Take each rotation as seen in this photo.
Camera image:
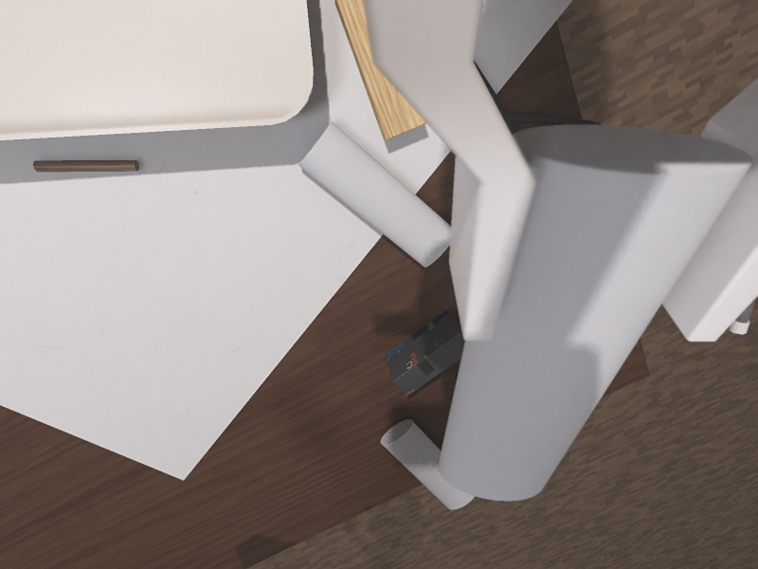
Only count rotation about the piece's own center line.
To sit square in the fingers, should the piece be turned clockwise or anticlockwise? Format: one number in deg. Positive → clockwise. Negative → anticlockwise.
-8
